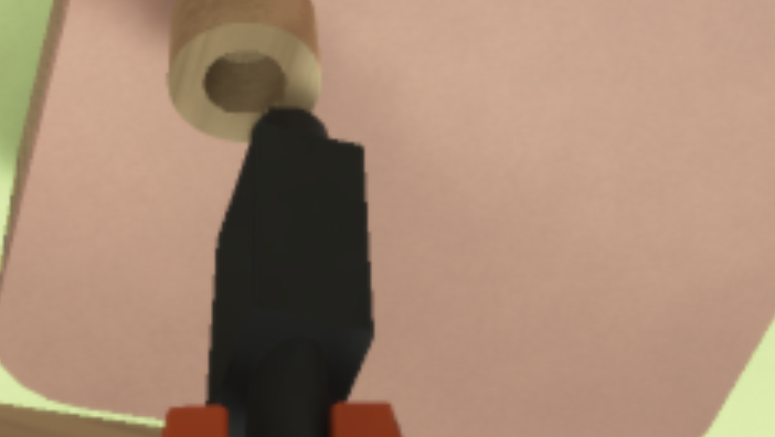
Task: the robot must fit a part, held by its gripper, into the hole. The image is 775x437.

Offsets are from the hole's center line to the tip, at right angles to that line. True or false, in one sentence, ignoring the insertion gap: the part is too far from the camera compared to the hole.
True, it is too far from the camera.

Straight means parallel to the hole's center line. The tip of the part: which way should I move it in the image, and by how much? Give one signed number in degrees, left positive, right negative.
2.9°

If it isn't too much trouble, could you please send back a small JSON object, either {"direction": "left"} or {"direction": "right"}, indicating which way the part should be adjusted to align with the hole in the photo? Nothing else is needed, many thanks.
{"direction": "left"}
